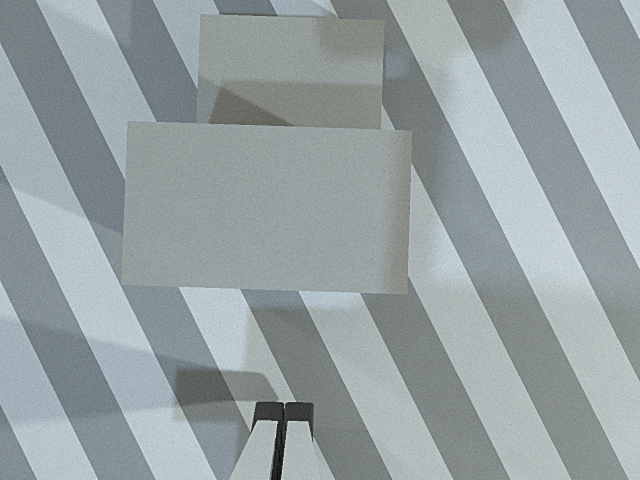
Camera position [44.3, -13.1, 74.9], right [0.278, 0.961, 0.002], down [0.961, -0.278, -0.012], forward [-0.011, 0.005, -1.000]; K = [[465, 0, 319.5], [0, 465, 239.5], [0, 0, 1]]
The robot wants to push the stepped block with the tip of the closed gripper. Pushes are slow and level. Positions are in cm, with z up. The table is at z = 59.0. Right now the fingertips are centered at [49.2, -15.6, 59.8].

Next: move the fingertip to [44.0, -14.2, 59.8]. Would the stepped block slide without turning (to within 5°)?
Yes.
